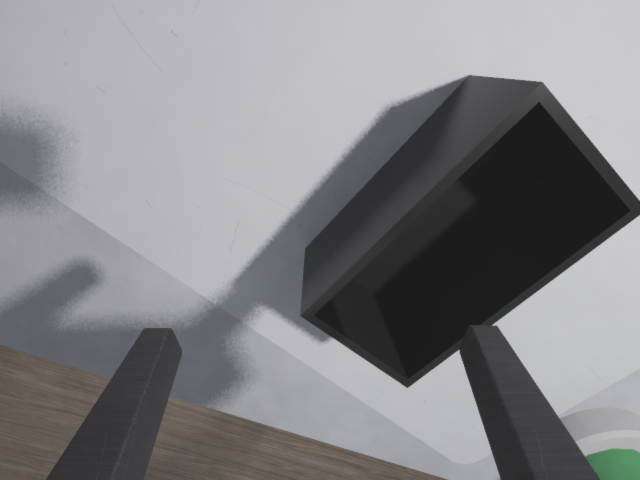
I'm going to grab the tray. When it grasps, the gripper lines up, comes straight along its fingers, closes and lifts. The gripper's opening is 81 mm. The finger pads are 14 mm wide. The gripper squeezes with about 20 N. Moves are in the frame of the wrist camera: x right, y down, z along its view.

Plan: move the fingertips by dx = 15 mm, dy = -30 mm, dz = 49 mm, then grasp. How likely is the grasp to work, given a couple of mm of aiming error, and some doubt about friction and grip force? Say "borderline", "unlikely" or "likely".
likely
